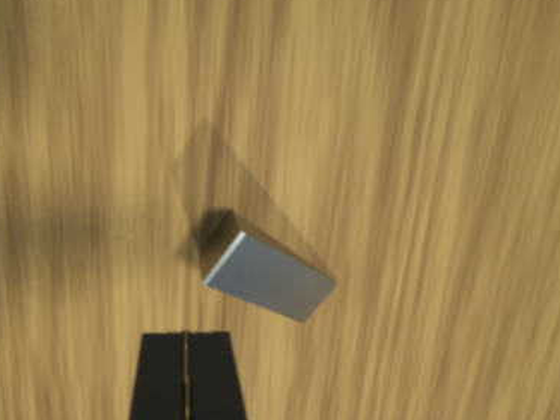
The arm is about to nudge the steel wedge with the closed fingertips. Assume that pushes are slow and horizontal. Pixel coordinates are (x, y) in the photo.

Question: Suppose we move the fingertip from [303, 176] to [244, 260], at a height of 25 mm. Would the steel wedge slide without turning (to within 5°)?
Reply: No.
